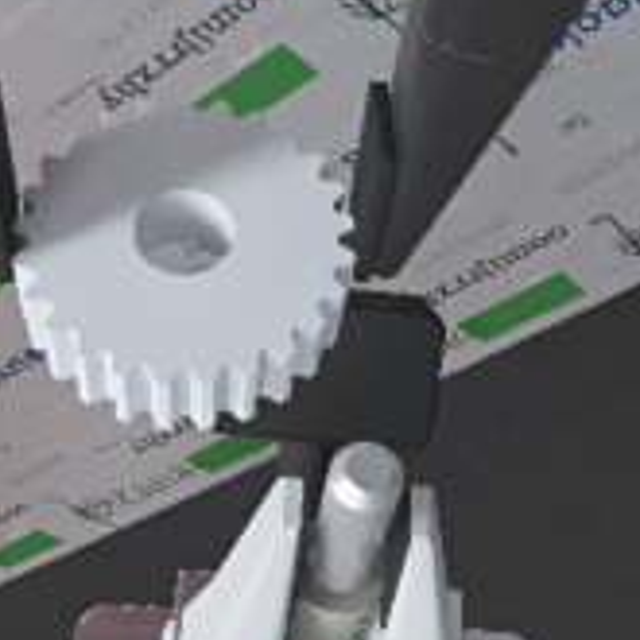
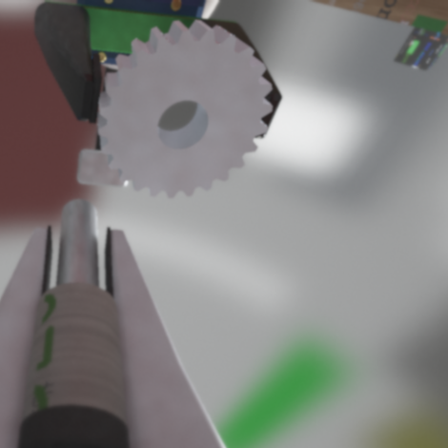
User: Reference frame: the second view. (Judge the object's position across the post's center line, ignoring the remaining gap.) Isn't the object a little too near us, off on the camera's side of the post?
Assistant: Yes

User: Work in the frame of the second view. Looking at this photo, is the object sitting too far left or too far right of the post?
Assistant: It's sitting too far right.

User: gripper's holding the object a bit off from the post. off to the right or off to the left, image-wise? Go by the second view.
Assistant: to the right
